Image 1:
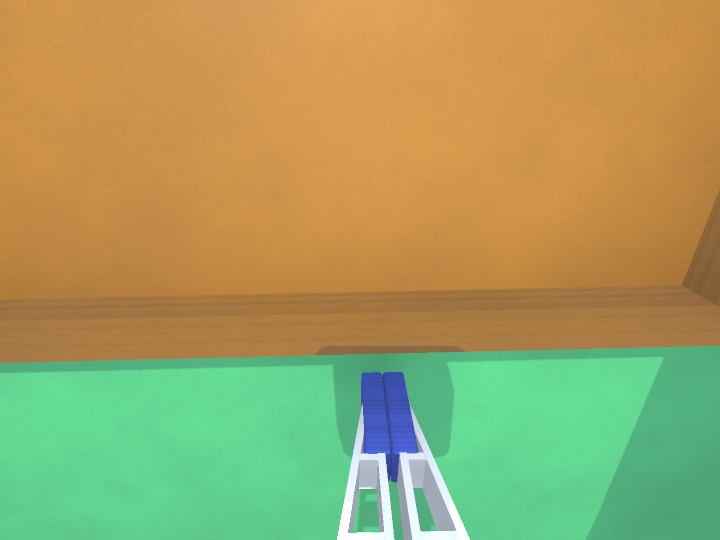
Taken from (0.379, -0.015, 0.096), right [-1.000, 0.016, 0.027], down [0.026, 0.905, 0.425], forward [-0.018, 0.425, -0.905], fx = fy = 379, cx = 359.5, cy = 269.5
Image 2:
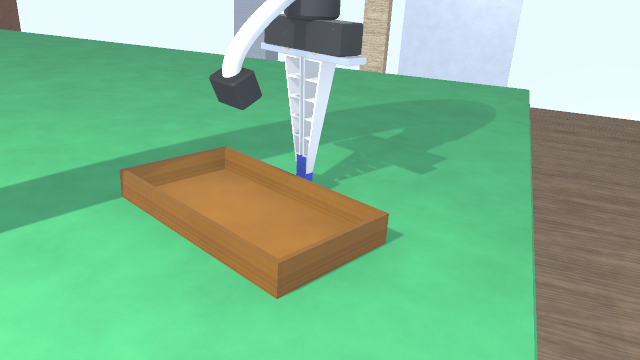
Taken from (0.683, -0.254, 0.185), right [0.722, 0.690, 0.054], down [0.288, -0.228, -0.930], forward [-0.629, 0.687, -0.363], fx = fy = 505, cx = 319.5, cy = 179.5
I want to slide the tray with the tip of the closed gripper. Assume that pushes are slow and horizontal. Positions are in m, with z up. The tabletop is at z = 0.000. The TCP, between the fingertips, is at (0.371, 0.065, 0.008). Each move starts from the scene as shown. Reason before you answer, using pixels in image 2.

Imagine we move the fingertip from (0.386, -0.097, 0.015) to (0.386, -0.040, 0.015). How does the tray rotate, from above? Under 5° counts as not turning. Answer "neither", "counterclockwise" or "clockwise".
Center of mass: (245, 210)
Path: (156, 232) to (222, 211)
Looking along the push, its line passes 0.002 m right of the center of mass.
That leaves almost no lever to turn it.
Answer: neither

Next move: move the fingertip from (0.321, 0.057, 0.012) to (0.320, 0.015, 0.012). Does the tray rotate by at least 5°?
Center of mass: (245, 210)
Path: (263, 165) to (228, 174)
Looking along the push, its line passes 0.064 m right of the center of mass.
Pushing on the right turns it counterclockwise.
Answer: Yes.

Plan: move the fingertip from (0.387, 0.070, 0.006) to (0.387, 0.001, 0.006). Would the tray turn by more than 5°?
Center of mass: (245, 210)
Path: (319, 187) to (262, 207)
Looking along the push, its line passes 0.002 m left of the center of mass.
That leaves almost no lever to turn it.
Answer: No
